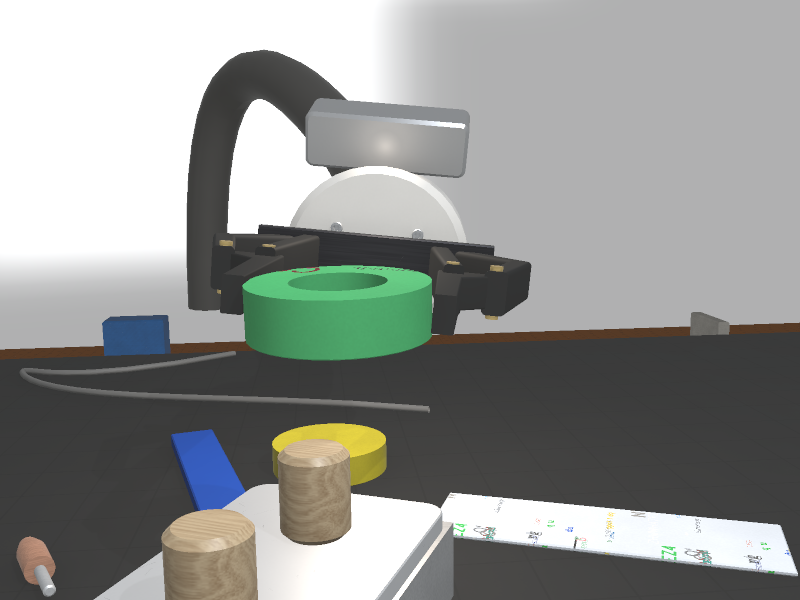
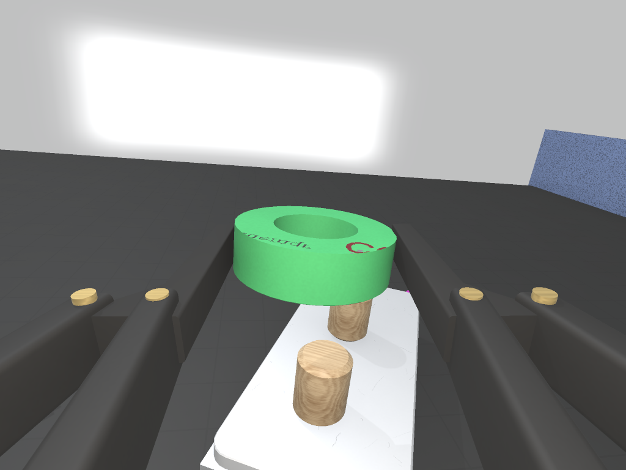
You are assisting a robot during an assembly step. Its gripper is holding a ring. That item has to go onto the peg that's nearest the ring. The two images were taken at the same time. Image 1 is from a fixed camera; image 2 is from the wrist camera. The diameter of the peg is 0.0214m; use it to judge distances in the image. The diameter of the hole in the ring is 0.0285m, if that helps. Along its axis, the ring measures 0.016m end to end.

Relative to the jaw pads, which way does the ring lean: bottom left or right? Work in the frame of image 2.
Left

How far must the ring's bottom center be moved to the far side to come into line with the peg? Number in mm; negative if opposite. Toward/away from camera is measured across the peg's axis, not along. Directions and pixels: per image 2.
-0.3

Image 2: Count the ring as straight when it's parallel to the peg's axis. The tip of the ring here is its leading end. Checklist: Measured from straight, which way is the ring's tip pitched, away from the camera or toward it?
The tip is pitched 3.1° toward the camera.
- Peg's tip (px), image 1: [313, 448]
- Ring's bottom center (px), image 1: [339, 335]
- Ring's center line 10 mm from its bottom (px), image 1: [338, 301]
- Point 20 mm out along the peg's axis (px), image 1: [311, 382]
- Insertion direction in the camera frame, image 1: [0.01, 0.99, 0.15]
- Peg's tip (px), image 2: [325, 353]
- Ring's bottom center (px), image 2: [311, 268]
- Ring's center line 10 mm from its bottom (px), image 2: [314, 241]
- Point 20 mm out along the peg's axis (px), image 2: [331, 308]
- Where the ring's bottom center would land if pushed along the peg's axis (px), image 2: [302, 350]
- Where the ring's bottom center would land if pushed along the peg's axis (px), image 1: [342, 449]
